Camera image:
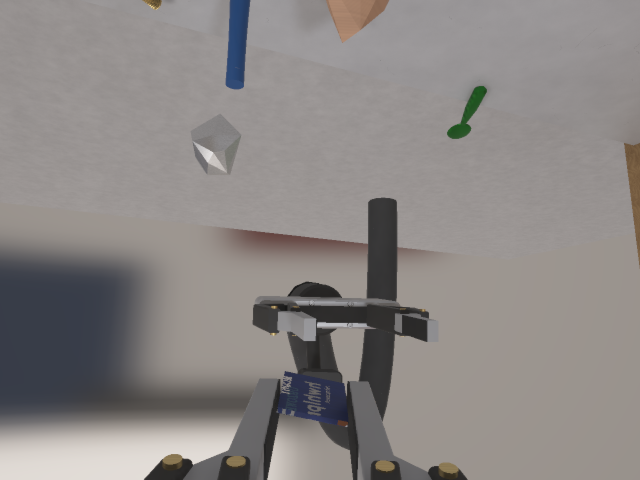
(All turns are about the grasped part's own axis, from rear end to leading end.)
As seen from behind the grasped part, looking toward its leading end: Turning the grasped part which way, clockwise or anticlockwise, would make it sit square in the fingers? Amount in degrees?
anticlockwise, 10 deg

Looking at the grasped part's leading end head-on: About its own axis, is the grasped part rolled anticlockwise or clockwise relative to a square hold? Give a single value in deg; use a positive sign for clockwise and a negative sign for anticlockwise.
-10

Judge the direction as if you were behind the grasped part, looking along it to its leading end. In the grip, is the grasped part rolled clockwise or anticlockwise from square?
clockwise

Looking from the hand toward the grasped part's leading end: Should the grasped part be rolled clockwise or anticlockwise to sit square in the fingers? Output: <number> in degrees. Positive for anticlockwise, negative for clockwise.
10
